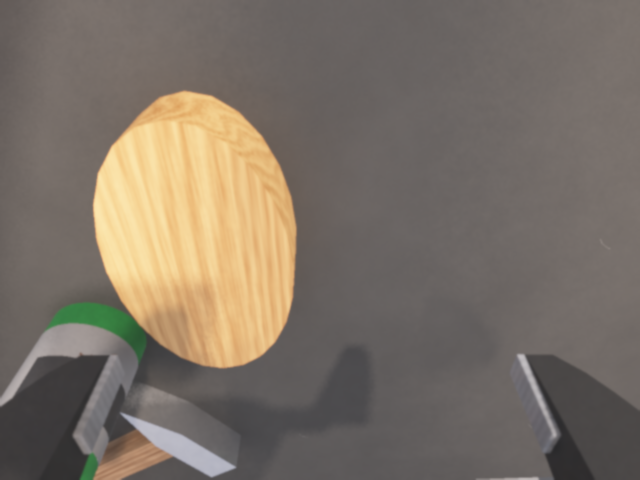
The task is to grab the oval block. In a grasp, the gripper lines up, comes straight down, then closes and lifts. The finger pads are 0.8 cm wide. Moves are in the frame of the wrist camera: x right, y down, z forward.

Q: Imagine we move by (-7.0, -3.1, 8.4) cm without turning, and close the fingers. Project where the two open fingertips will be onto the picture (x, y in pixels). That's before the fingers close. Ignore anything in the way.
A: (52, 244) and (282, 245)

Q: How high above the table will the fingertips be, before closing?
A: 0.7 cm

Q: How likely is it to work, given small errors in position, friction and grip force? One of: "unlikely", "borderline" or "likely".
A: unlikely

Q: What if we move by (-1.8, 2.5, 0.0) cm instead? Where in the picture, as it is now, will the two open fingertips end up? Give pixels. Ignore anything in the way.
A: (56, 455) and (447, 454)

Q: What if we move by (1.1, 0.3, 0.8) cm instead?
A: (172, 367) and (539, 367)

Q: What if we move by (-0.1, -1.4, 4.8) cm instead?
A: (175, 292) and (454, 292)

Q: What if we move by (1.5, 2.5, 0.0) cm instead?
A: (178, 455) and (569, 455)

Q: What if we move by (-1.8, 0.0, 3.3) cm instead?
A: (111, 336) and (418, 336)

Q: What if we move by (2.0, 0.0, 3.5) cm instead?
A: (223, 335) and (525, 335)

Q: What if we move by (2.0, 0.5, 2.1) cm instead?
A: (213, 358) and (544, 358)

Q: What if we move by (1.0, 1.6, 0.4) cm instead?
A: (162, 417) and (540, 416)
